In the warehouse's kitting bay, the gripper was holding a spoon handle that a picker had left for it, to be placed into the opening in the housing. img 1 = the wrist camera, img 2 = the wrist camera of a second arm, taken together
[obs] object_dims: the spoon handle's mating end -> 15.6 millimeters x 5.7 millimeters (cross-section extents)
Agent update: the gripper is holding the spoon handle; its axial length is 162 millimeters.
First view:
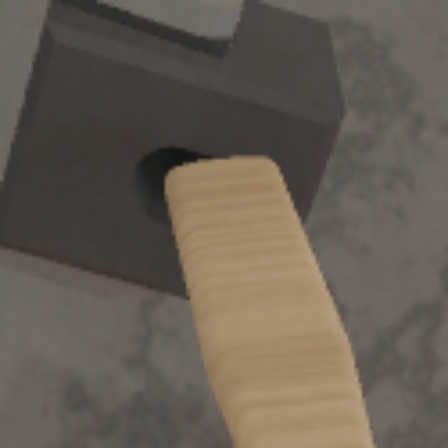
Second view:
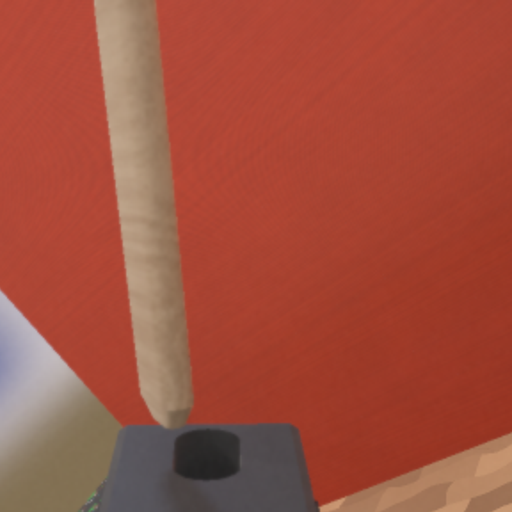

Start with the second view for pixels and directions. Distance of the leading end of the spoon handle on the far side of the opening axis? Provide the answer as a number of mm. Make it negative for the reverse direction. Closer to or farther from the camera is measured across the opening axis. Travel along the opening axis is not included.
0
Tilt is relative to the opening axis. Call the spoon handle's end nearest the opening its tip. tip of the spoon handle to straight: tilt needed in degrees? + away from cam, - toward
+5°
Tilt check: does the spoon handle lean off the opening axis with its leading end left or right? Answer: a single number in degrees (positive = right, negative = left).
4
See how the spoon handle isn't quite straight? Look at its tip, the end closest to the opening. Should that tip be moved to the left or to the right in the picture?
Left
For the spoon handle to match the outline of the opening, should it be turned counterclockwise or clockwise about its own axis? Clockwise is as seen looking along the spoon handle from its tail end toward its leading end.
Clockwise
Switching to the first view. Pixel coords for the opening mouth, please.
[206, 196]
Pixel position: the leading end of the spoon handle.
[219, 171]
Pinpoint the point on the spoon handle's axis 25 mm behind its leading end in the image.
[240, 239]
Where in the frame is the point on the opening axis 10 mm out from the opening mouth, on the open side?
[207, 225]
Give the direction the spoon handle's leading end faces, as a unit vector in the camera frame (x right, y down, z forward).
[-0.14, -0.48, 0.87]
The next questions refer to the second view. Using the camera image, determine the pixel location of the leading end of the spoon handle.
[169, 421]
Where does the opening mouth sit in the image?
[207, 453]
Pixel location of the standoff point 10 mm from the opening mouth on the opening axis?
[206, 397]
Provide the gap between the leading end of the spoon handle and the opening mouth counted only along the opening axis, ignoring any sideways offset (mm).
6
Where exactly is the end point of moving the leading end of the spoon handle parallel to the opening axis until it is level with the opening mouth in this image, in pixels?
[170, 454]
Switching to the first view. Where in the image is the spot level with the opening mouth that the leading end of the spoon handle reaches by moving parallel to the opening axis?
[218, 154]
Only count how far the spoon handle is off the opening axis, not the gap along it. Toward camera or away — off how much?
6 mm toward the camera.
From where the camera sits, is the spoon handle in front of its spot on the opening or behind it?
in front
